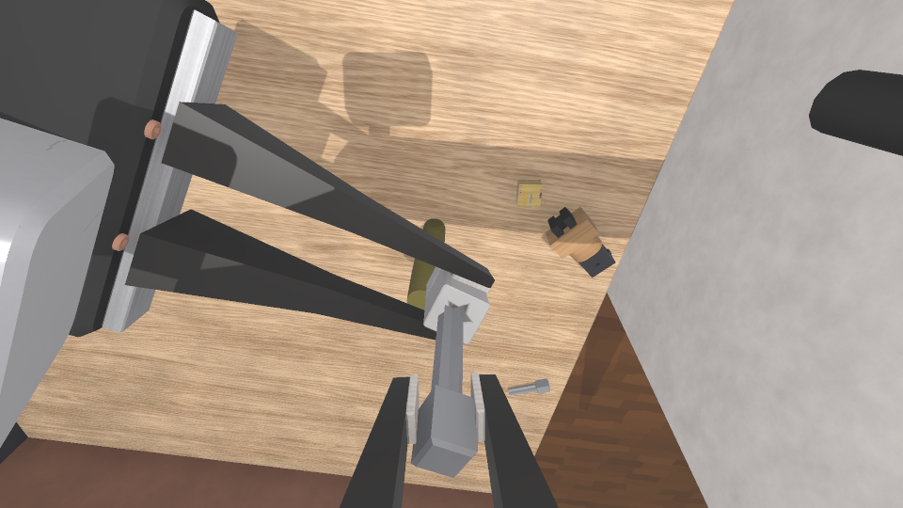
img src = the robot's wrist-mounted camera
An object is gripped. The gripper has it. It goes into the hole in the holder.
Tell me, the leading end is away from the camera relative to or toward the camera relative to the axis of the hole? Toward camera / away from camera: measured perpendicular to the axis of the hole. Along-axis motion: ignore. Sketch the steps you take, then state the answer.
Leading end at [451, 314], hole at [456, 315]
Gap along the axis ≈ 3.4 mm
Pushed straight in, it lands at [451, 309]
Its miss has a component of 6.5 px toward the camera
Scale that way ≈ 2.72 px/mm
Offset = 6.5 / 2.72 = 2.4 mm
Answer: Toward

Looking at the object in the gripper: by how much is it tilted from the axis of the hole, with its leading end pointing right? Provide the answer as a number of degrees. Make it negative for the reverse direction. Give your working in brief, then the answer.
Leading end at [451, 314]
30 mm back along its center line: [447, 388]
If it were straight, that would be at [455, 364]
The difference has a component of 10.0 px left
At about 3.87 px/mm, that's 10.0 / 3.87 = 2.6 mm
Its back end leans asin(2.6 / 30) = 5° that way, so its leading end points right
Answer: 5

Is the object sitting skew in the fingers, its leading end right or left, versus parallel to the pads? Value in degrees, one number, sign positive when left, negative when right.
-4

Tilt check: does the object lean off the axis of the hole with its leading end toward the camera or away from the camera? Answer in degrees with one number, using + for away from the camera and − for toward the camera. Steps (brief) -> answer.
Leading end at [451, 314]
30 mm back along its center line: [447, 388]
If it were straight, that would be at [455, 364]
The difference has a component of 25.6 px away from the camera
At about 3.37 px/mm, that's 25.6 / 3.37 = 7.6 mm
Its back end leans asin(7.6 / 30) = 15° that way, so its leading end points toward the camera
Answer: -15

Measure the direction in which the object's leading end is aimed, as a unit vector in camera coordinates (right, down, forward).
[0.03, -0.52, 0.85]

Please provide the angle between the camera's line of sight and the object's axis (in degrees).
40

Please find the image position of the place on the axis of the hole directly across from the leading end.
[457, 320]
